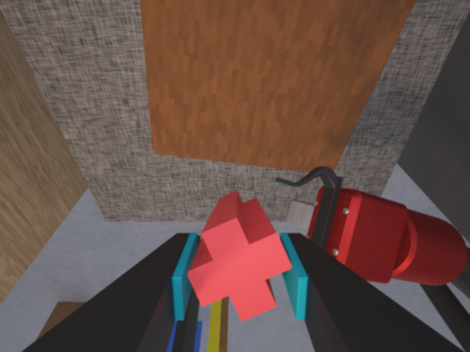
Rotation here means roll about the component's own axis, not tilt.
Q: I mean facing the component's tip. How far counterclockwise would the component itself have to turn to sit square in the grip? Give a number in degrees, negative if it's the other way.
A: 24

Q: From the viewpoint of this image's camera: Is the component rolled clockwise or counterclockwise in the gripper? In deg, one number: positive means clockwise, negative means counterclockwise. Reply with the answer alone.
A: -24

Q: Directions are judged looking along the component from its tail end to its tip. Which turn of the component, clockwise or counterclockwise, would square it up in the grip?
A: Clockwise

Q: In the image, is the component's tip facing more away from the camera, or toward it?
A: Away
